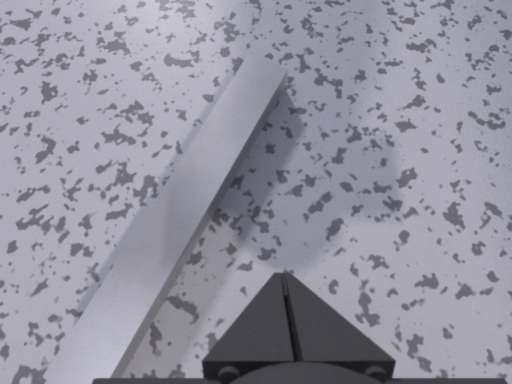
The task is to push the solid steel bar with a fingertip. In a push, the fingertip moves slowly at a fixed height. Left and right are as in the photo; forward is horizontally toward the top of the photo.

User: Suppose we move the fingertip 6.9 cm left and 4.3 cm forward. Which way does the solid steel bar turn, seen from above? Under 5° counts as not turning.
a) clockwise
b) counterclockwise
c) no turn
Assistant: a

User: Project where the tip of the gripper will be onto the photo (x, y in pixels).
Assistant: [135, 188]

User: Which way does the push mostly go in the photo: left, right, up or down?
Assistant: left

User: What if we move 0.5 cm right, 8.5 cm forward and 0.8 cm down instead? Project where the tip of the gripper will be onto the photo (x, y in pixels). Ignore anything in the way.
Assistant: [285, 119]

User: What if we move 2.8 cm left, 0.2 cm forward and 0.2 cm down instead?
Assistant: [218, 278]
